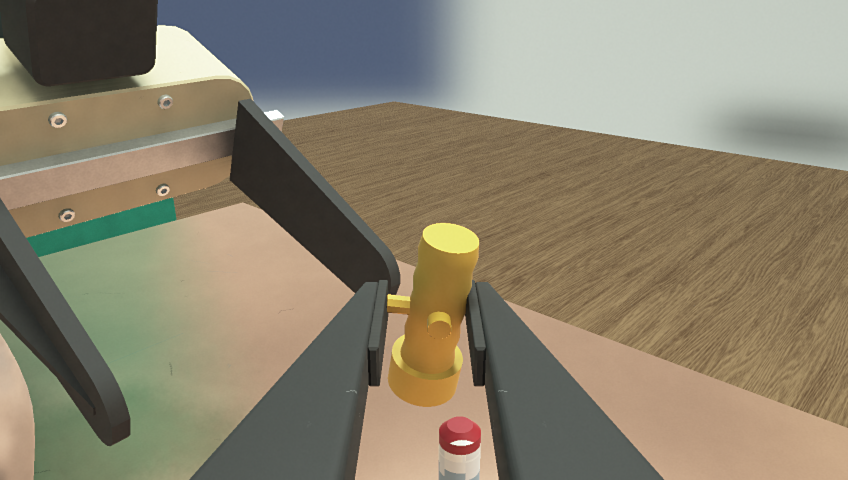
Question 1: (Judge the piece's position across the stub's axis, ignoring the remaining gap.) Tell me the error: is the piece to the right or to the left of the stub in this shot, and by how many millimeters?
To the left, 9.3 millimeters
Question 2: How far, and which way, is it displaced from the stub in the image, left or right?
9.3 mm left
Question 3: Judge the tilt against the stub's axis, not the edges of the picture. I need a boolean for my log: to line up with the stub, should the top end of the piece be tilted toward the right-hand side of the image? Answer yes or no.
no
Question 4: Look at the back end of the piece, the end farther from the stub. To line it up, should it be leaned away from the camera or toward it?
Away
